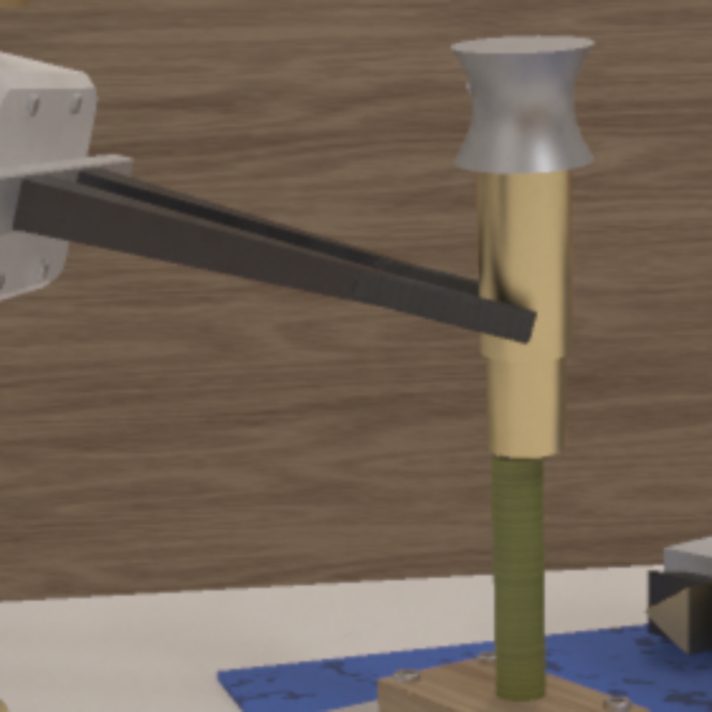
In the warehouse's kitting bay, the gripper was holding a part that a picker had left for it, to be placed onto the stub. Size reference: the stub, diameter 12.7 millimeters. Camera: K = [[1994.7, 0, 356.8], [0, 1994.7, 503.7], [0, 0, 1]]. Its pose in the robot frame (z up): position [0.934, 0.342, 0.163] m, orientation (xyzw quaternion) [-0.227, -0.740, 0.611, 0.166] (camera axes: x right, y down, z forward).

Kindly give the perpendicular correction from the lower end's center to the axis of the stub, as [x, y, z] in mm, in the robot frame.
[-0.3, -4.6, 0.0]

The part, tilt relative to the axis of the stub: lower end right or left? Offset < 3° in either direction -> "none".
none

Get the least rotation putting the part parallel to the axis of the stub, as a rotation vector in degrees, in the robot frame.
[6, -5, 0]

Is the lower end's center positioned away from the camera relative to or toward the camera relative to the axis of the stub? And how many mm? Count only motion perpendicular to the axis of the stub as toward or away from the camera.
Unclear from this view: somewhere between 12.0 mm toward and 3.0 mm away. A closer look or another angle would help.

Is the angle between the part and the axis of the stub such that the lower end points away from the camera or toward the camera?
away

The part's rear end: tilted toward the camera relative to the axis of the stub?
yes

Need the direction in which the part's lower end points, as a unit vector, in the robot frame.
[-0.08, -0.11, -0.99]
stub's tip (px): [516, 456]
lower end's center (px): [527, 446]
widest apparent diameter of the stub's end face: 52 px
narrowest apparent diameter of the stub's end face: 9 px
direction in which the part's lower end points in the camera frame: [0.04, 0.94, 0.33]
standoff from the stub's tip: 3.1 mm
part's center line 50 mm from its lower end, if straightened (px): [523, 239]
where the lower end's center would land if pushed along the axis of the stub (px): [527, 459]
